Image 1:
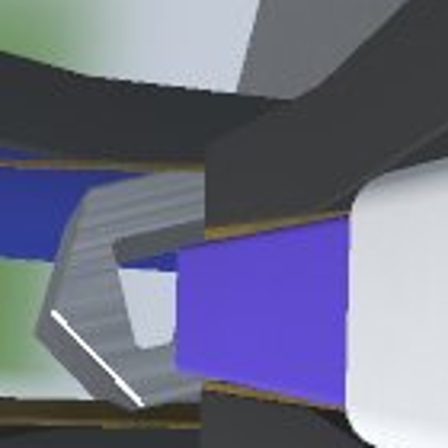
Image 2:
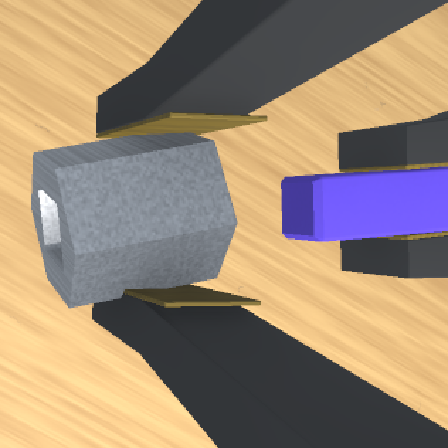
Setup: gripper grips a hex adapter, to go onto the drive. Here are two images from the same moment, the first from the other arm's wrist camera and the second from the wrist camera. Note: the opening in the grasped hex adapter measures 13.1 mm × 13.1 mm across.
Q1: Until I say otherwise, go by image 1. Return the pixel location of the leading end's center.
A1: [179, 282]
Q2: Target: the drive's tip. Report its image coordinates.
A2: [236, 309]
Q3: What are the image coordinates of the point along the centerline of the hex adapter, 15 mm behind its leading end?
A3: [159, 296]
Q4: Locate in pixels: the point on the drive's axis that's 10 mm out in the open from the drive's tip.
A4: [215, 309]
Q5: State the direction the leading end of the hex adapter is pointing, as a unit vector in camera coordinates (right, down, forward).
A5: [-0.01, -0.05, -1.00]
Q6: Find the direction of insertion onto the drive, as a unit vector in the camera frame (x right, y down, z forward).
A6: [0.01, 0.05, -1.00]
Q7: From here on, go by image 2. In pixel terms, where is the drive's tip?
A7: [297, 208]
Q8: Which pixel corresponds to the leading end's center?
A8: [197, 201]
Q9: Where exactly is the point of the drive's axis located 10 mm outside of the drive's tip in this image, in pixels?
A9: [250, 212]
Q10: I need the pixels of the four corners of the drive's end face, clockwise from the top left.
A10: [280, 182], [313, 181], [314, 237], [282, 233]
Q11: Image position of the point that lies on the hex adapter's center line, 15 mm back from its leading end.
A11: [122, 215]
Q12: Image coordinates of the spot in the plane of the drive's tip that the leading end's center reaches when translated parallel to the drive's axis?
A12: [301, 193]
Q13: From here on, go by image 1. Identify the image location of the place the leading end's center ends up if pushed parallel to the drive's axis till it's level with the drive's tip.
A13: [220, 278]
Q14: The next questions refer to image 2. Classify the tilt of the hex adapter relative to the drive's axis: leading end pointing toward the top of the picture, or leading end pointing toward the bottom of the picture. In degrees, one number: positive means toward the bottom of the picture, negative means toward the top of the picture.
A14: -6
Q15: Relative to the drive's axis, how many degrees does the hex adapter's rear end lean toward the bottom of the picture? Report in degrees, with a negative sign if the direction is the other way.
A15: 6
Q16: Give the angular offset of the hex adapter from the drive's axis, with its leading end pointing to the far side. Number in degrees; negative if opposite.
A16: -2
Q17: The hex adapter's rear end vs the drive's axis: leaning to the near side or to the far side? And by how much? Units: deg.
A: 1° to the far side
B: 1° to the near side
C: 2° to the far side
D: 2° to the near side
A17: C
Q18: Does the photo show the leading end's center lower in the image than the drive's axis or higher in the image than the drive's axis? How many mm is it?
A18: 3.0 mm higher
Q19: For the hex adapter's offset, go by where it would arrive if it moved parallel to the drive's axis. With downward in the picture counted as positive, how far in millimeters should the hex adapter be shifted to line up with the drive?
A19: +3.0 mm
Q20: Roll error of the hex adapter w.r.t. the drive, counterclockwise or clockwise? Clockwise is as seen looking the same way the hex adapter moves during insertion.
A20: Clockwise
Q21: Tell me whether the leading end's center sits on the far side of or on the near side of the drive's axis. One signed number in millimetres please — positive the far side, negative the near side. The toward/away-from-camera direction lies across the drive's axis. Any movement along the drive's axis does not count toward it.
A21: -1.9
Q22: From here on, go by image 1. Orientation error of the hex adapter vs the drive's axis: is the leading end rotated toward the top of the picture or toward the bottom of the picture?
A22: Up
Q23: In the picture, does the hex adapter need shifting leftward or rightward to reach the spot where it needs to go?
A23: It needs shifting rightward.
